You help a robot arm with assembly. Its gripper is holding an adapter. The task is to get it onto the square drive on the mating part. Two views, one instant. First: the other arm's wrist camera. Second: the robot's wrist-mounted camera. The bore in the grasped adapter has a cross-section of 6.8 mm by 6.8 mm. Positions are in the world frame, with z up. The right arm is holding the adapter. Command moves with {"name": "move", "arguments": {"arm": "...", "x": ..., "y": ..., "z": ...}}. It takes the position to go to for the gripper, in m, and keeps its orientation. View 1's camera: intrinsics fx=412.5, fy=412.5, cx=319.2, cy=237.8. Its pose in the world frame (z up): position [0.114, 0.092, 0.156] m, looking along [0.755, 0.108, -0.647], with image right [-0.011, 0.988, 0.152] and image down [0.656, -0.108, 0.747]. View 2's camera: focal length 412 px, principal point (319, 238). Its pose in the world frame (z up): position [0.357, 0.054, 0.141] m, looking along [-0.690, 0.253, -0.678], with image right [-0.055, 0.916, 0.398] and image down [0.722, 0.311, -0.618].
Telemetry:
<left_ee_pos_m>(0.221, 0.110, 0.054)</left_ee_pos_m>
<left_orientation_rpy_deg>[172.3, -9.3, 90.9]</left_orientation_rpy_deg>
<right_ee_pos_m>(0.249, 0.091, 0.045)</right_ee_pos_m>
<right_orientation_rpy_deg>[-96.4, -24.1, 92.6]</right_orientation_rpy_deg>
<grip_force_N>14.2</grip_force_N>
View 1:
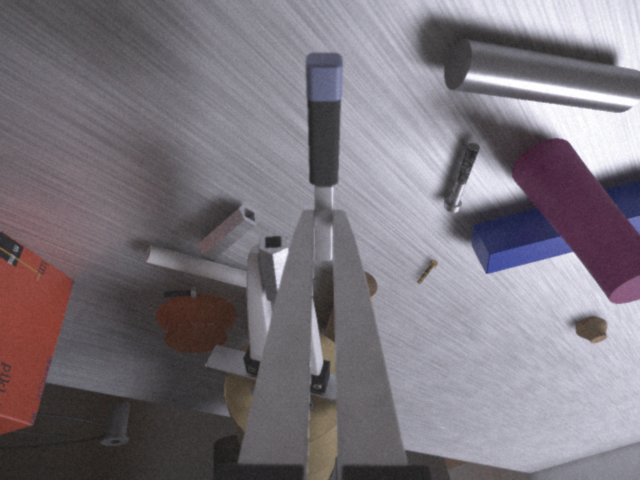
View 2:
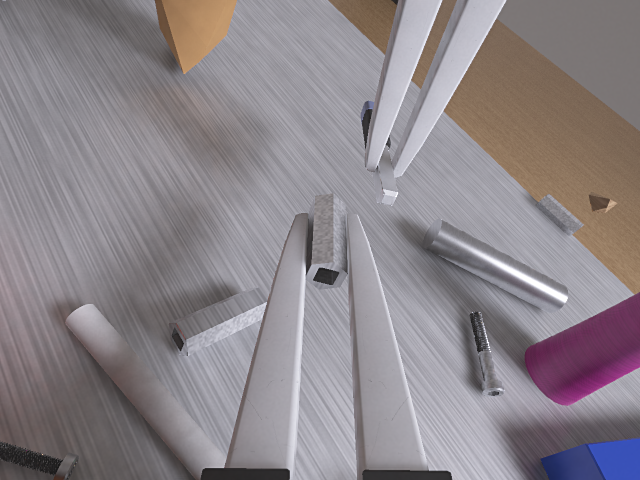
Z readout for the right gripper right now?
0.045 m
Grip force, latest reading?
14.2 N
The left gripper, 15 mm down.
{"name": "move", "arguments": {"arm": "left", "x": 0.221, "y": 0.110, "z": 0.039}}
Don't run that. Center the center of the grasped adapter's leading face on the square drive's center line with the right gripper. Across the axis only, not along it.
{"name": "move", "arguments": {"arm": "right", "x": 0.248, "y": 0.110, "z": 0.057}}
